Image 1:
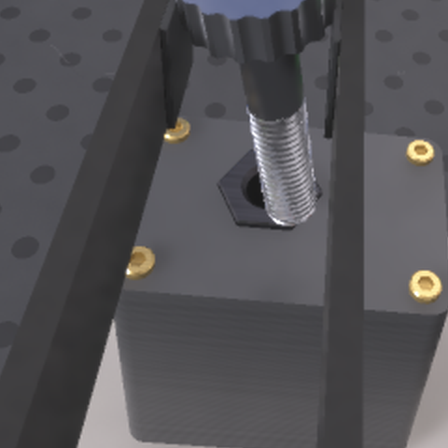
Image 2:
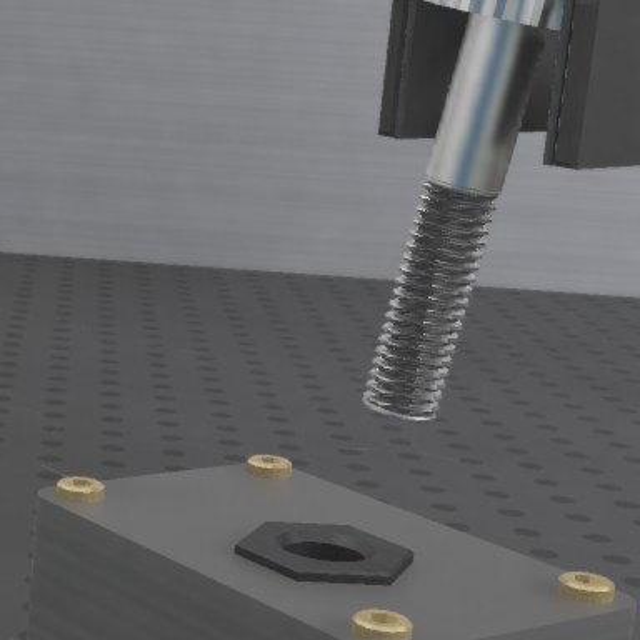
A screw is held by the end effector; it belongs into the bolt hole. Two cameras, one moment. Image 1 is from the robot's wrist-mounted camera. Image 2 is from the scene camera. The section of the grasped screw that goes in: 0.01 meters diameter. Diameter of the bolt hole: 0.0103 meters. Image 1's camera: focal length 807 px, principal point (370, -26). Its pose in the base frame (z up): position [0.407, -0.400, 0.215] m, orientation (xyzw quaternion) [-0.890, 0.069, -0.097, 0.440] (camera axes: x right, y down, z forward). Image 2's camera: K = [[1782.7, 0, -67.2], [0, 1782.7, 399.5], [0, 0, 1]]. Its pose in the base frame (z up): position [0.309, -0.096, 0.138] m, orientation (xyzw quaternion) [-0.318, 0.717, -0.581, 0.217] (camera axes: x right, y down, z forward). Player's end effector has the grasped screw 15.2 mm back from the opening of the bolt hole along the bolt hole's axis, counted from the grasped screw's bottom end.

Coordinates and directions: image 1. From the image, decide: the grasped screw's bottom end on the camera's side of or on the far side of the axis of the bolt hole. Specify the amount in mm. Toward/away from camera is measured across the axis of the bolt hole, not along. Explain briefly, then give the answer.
Image 1: lower end at (291, 204), bolt hole at (270, 185)
Image 2: lower end at (398, 410), bolt hole at (325, 545)
Let g be the gap along the axis, d the offset away from image 1's camera, and s the offset to the right in image 1
s ≈ 4.6 mm
In image 1 it looks -3.5 mm out along the axis: 0.62 g + 0.78 d - 0.02 s = -3.5
In image 2 it looks 18.9 mm out along the axis: 0.96 g - 0.22 d + 0.19 s = 18.9
Solving: g = 15.0 mm, d = -16.3 mm
=> 16.3 mm to the camera's side
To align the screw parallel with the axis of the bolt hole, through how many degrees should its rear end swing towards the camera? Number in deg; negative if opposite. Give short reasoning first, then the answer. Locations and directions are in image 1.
If it were straight, the screw would be seen about 37° from end-on
It's seen about 34° from end-on
Its rear end leans 37 - 34 = 3° towards the camera, so its lower end points away from the camera
=> -3
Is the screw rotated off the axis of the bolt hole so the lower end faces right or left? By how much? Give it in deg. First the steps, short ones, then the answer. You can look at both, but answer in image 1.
Lower end at (291, 204)
50 mm back along its center line: (262, 15)
If it were straight, that would be at (309, 3)
The difference has a component of 45.2 px left
At about 6.52 px/mm, that's 45.2 / 6.52 = 6.9 mm
Its rear end leans asin(6.9 / 50) = 8° that way, so its lower end points right
=> 8° right
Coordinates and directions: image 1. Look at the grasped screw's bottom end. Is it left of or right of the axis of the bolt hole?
Right
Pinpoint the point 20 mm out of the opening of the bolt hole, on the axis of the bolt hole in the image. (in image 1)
(274, 122)
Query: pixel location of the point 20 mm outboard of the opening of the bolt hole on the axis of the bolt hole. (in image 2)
(342, 392)
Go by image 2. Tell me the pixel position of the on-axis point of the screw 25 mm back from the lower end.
(450, 228)
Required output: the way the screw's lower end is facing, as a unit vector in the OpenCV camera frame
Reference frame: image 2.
[-0.19, 0.93, 0.30]
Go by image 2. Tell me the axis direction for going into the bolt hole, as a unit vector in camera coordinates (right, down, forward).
[-0.06, 0.97, 0.23]
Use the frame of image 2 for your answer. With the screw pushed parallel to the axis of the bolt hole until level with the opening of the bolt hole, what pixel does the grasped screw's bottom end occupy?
(384, 520)
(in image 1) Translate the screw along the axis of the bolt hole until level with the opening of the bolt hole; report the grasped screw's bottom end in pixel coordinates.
(287, 251)
